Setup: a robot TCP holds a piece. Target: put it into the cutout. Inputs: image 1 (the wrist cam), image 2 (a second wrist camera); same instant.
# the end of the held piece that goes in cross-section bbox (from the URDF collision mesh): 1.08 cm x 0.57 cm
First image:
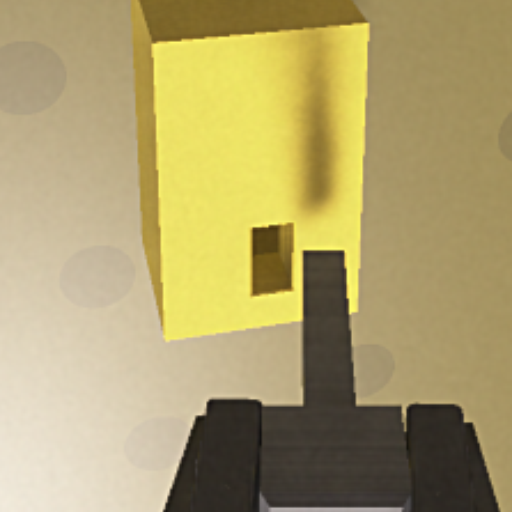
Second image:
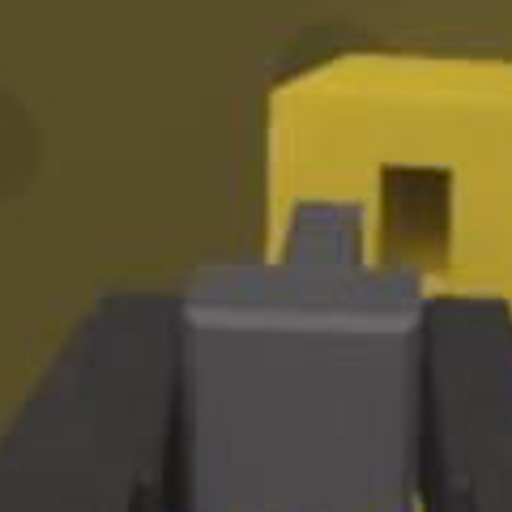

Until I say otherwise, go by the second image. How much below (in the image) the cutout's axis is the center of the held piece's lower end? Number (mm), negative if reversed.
1.3
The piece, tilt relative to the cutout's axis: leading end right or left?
Left
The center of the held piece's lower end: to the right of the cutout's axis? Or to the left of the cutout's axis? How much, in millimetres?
Left, 5.1 mm
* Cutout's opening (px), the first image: [272, 259]
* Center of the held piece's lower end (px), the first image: [322, 282]
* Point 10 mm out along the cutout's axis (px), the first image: [289, 302]
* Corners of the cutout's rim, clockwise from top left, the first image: [251, 229], [294, 223], [293, 289], [251, 295]
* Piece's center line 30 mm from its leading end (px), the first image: [329, 443]
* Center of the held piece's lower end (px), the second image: [327, 264]
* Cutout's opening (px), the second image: [412, 234]
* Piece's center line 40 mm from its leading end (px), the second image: [303, 404]
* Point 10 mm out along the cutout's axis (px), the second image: [382, 258]
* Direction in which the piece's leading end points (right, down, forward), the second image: [0.14, -0.22, 0.97]
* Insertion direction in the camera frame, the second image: [0.37, -0.20, 0.91]
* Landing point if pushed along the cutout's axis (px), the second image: [354, 244]
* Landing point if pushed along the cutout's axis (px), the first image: [307, 247]
